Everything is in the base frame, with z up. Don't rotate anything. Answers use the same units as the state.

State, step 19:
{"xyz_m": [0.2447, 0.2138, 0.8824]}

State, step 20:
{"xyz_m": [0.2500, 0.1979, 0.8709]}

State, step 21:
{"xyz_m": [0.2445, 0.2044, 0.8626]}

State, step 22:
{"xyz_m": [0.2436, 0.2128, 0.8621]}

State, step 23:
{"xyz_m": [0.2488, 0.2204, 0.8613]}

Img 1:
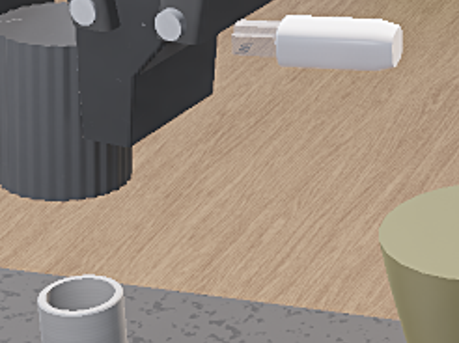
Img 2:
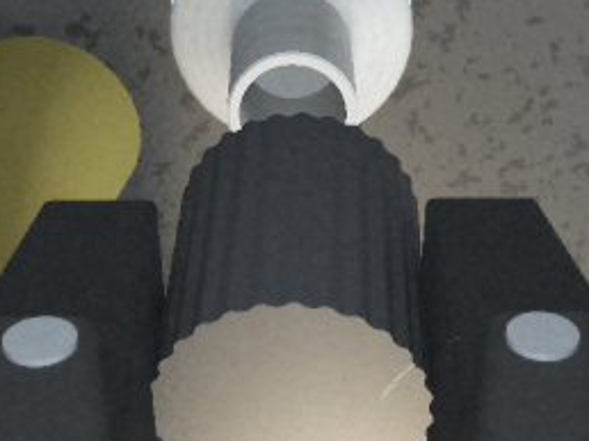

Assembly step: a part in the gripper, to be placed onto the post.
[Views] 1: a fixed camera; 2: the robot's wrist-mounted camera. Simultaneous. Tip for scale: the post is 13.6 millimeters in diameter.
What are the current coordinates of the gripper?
[0.2488, 0.2204, 0.8613]

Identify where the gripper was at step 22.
[0.2436, 0.2128, 0.8621]
